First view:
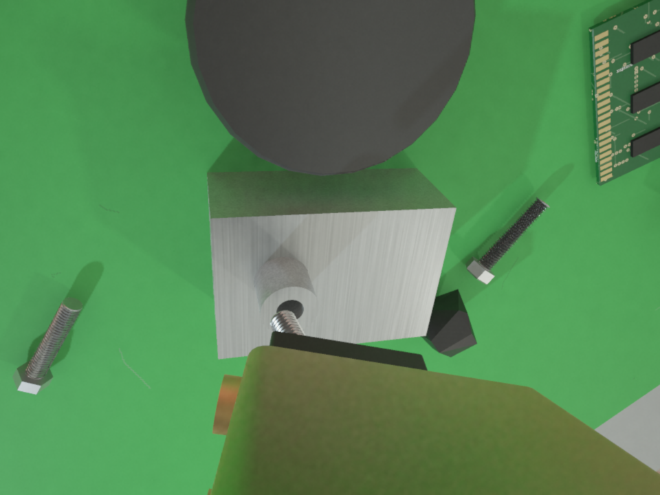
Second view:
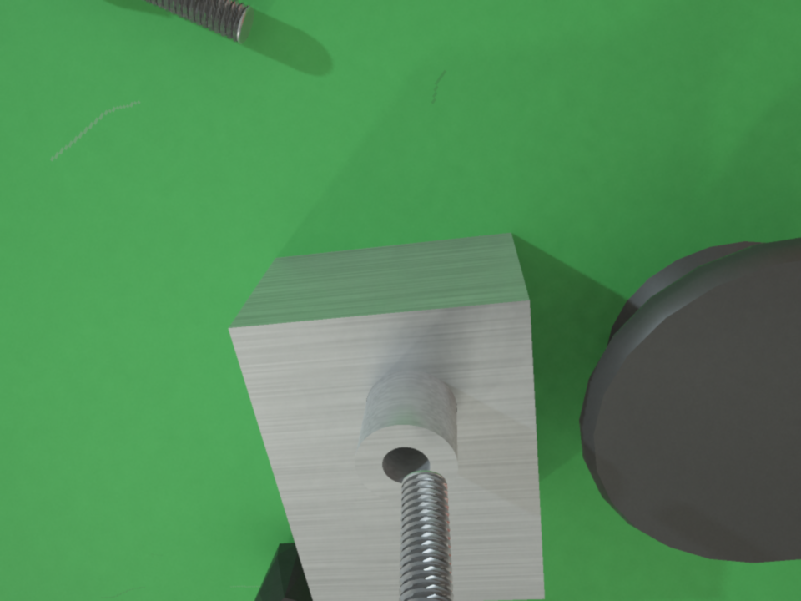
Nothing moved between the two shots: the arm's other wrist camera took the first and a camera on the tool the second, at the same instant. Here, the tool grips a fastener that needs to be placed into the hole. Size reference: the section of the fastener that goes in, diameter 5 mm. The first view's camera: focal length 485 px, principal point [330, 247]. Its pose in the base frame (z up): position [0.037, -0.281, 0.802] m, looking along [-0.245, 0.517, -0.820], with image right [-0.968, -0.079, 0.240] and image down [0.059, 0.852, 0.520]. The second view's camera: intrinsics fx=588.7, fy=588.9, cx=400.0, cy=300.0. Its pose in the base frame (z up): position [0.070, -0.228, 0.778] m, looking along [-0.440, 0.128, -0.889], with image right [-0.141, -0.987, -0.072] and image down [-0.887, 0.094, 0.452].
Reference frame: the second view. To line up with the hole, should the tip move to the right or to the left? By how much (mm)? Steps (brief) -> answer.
Tip at [424, 484], hole at [406, 465]
Gap along the axis ≈ 5.8 mm
Pushed straight in, it lands at [426, 447]
Its miss has a component of 18.7 px to the right
Scale that way ≈ 8.6 px/mm
Offset = 18.7 / 8.6 = 2.2 mm
Answer: left, 2.2 mm
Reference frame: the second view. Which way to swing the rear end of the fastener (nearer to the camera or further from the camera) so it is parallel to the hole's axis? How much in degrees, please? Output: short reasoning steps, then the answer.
If it were straight, the fastener would be seen about 44° from end-on
It's seen about 52° from end-on
Its rear end leans 52 - 44 = 8° further from the camera, so its tip points nearer to the camera
Answer: nearer, 8°
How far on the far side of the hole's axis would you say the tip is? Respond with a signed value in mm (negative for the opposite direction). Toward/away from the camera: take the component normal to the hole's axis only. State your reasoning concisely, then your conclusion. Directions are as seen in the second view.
The second view: tip at [424, 484], hole at [406, 465]
The first view: tip at [282, 320], hole at [290, 310]
Let g be the gap along the axis, d the offset away from the second view's camera, and s the offset to the right in the second view
s ≈ 2.2 mm
In the second view it looks 1.7 mm out along the axis: 0.68 g + 0.73 d - 0.02 s = 1.7
In the first view it looks -1.9 mm across the axis (right is positive): 0.91 d + 0.42 s = -1.9
Solving: g = 5.9 mm, d = -3.1 mm
Answer: -3.1
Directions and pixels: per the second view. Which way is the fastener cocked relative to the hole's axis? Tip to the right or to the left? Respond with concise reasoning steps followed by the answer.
Tip at [424, 484]
10 mm back along its center line: [425, 573]
If it were straight, that would be at [420, 563]
The difference has a component of 6.1 px to the right
At about 10.91 px/mm, that's 6.1 / 10.91 = 0.6 mm
Its rear end leans asin(0.6 / 10) = 3° that way, so its tip points to the left
Answer: left
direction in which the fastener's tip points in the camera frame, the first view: [-0.38, -0.48, 0.79]
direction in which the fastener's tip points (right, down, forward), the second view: [0.02, -0.58, 0.82]
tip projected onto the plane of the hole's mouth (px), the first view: [277, 301]
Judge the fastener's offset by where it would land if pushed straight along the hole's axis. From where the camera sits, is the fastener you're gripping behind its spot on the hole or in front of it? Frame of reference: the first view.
In front
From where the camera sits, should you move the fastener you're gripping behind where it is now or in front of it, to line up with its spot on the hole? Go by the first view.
Behind
